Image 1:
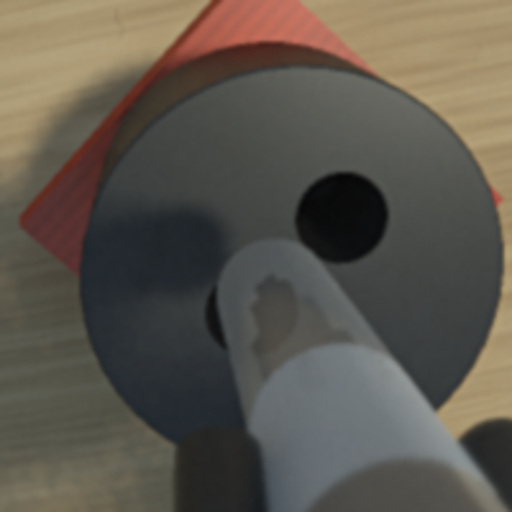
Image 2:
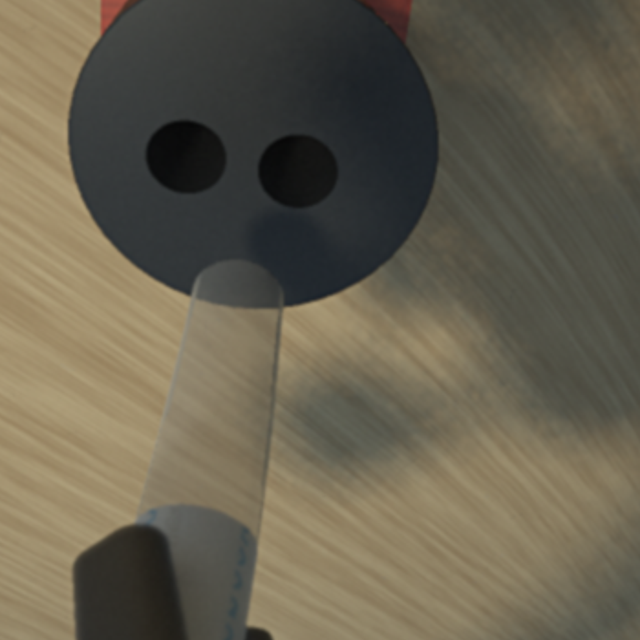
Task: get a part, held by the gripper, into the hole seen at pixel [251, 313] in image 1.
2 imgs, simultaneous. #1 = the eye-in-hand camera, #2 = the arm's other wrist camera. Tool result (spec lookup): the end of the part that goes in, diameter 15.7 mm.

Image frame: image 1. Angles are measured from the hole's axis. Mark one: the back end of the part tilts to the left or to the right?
right
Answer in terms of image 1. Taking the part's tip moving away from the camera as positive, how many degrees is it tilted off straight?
5°
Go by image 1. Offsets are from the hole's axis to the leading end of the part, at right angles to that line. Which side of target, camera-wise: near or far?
Near.
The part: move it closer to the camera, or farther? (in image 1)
Farther
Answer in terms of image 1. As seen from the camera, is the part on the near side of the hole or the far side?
near
